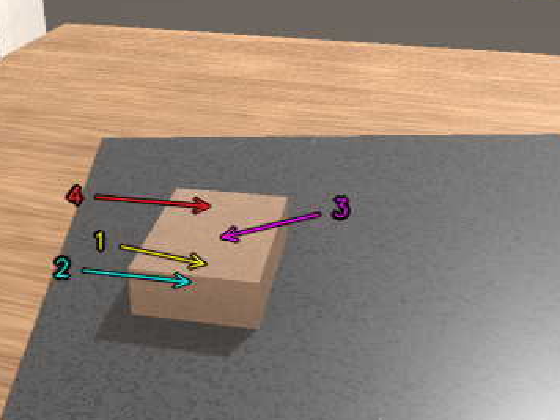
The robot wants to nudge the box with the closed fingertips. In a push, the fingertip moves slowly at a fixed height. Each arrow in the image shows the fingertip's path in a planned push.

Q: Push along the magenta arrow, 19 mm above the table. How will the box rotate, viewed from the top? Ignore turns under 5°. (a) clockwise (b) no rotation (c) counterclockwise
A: c
